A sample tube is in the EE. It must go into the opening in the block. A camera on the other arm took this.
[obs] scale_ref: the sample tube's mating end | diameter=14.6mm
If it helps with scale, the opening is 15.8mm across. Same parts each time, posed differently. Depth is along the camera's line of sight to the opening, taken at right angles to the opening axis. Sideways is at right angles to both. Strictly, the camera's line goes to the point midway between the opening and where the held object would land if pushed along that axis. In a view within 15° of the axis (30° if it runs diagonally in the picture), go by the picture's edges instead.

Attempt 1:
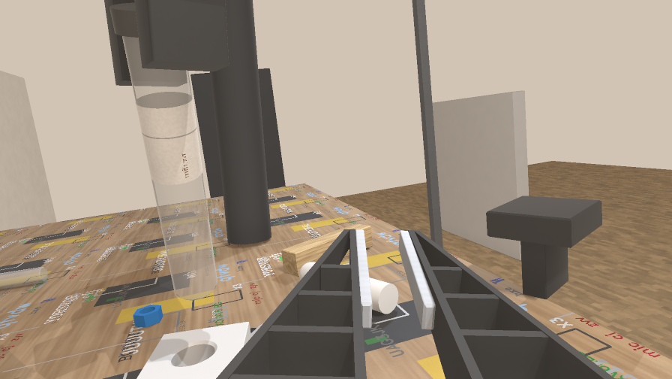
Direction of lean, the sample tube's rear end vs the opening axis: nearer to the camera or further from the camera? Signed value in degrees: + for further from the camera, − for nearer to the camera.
-21.9
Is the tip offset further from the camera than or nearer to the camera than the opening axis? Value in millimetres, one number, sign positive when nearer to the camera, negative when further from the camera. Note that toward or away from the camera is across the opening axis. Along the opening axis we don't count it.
7
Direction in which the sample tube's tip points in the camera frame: [-0.03, 0.87, 0.49]

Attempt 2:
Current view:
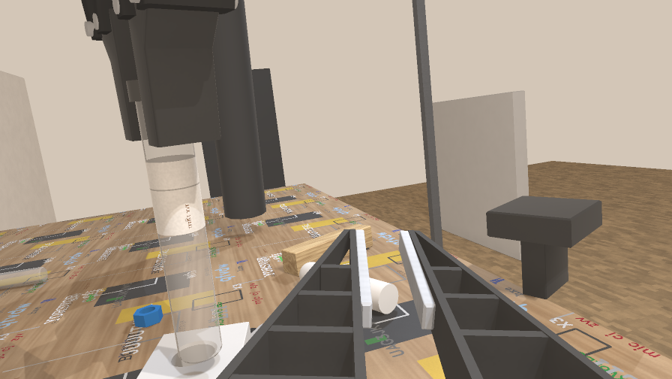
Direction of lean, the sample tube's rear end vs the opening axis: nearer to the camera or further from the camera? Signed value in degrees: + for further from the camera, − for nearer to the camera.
-5.1
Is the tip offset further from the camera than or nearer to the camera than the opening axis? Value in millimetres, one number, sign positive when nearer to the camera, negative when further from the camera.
13
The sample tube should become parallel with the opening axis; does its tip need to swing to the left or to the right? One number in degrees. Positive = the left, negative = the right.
-1.0
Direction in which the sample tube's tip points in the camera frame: [0.06, 0.97, 0.24]

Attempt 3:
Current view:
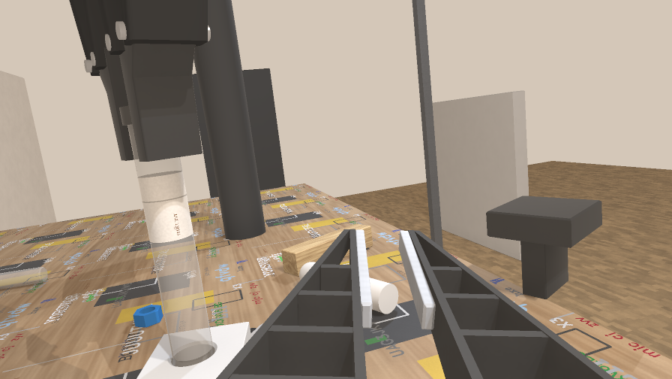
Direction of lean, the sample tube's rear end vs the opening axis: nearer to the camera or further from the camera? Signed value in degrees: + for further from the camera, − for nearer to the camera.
-0.4
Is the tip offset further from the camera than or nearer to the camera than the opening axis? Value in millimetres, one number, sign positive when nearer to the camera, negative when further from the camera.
0
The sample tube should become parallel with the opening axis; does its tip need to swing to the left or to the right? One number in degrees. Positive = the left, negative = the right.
0.1
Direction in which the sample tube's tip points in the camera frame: [0.11, 0.98, 0.17]
